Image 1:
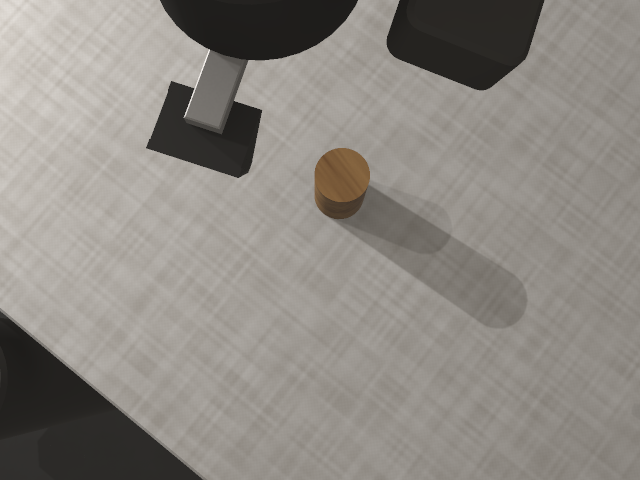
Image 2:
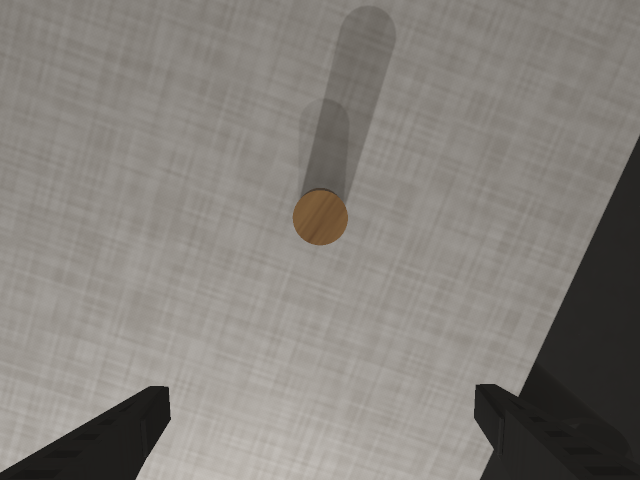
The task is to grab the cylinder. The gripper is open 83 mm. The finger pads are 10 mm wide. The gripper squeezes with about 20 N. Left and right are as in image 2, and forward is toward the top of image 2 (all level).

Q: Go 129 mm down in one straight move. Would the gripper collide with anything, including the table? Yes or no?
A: No
